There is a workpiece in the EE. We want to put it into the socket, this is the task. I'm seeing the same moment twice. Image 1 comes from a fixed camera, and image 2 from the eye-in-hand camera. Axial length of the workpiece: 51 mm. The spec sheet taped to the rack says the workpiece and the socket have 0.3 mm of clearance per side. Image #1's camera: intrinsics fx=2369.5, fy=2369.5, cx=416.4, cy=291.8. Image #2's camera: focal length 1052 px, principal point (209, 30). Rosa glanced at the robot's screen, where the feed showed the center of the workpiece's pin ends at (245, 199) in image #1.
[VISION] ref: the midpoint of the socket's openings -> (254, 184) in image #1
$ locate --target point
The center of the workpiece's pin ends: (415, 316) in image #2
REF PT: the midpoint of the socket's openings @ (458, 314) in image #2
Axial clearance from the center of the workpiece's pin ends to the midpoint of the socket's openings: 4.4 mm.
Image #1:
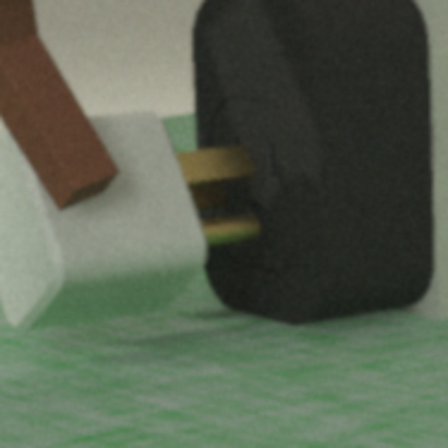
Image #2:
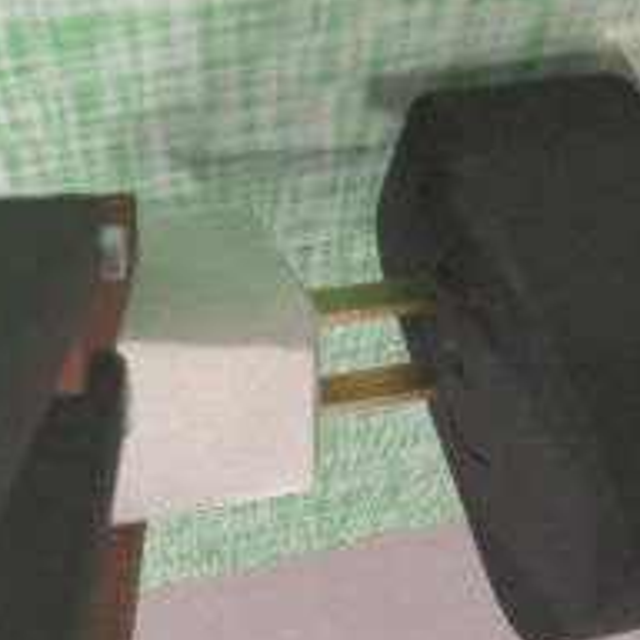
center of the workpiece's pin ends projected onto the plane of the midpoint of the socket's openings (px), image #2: (445, 311)
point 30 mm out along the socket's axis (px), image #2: (237, 350)

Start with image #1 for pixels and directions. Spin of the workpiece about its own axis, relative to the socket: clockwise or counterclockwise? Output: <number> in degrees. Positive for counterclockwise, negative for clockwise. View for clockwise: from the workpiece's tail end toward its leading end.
+33.7
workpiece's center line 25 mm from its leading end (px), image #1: (132, 213)
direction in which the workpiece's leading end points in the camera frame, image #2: [0.97, -0.08, 0.21]

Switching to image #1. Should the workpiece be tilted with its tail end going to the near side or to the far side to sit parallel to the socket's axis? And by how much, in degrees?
near side, 1.7°
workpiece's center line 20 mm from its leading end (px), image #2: (273, 337)
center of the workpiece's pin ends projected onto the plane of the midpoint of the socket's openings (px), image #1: (264, 197)

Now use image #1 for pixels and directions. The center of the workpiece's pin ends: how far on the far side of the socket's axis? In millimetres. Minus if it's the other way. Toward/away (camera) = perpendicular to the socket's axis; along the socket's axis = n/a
-3.0

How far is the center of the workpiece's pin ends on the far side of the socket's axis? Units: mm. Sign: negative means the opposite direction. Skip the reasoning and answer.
-3.0
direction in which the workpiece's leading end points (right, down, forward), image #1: [0.81, -0.13, 0.57]

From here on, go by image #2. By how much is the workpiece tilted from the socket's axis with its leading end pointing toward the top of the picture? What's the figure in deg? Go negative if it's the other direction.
-0.7

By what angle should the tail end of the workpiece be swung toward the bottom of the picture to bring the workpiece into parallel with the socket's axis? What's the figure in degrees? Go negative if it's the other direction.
+0.7
